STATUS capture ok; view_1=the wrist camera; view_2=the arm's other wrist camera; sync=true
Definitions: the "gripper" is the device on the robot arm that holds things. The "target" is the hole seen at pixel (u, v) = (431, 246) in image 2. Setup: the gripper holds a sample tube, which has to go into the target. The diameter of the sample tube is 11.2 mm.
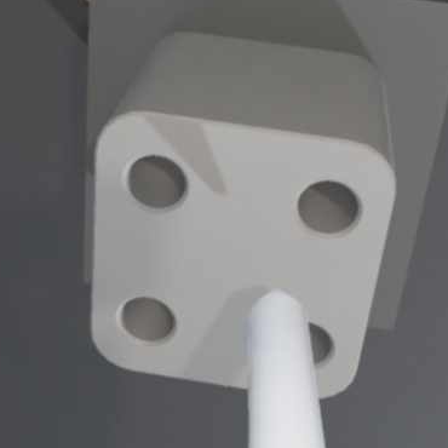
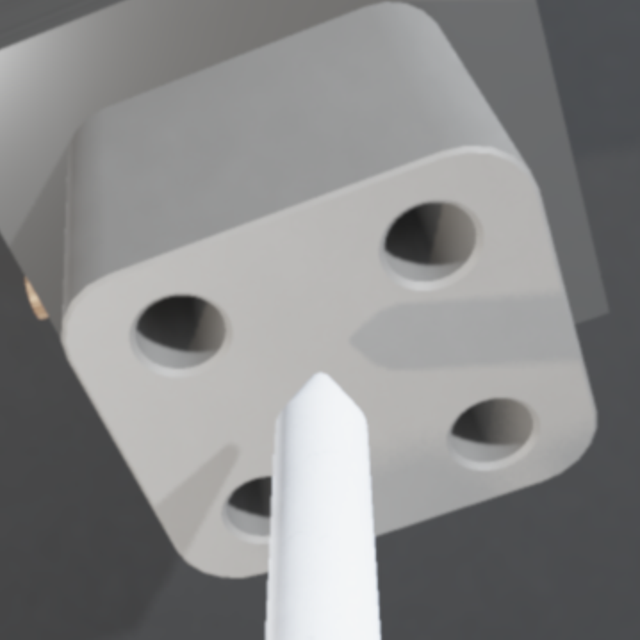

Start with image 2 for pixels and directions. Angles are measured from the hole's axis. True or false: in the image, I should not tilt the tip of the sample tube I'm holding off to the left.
False
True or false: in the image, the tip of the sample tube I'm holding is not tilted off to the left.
True
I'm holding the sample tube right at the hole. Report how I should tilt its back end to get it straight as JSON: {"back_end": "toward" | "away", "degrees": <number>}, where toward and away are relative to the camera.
{"back_end": "away", "degrees": 5.3}
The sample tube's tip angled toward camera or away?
away
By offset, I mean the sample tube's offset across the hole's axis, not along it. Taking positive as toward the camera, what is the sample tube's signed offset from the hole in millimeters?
-8 mm
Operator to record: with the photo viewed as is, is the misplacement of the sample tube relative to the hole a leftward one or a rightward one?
Leftward
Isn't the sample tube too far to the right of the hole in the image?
No
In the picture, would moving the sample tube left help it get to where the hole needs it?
No
